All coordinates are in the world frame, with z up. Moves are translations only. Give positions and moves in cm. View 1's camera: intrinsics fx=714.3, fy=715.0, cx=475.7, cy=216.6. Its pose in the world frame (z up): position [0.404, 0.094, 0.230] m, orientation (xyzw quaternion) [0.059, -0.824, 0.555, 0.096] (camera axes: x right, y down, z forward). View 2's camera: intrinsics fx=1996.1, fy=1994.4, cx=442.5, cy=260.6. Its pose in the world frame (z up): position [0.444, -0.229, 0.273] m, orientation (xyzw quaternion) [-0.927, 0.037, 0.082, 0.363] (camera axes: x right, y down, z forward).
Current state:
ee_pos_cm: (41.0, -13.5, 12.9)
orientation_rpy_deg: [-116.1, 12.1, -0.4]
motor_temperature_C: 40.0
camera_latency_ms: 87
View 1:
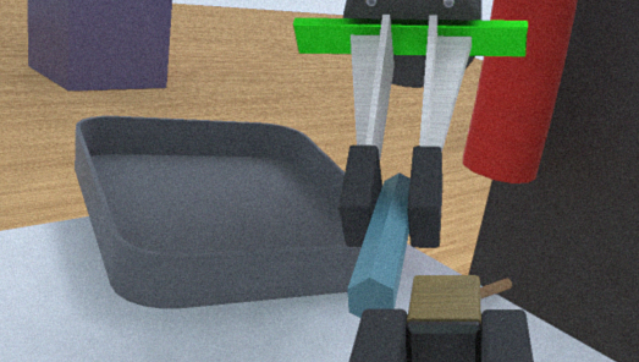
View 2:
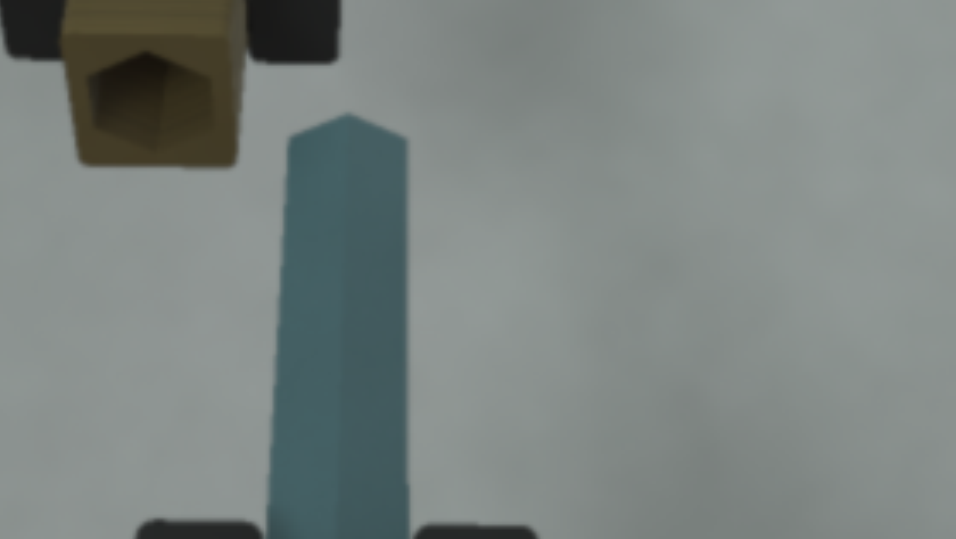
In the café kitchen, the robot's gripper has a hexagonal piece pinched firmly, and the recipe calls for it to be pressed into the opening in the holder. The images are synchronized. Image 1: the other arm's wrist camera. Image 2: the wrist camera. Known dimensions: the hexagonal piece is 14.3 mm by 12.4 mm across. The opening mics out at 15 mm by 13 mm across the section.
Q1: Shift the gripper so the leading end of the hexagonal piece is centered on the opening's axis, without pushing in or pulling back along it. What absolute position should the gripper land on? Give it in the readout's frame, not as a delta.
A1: (39.0, -13.5, 13.5)
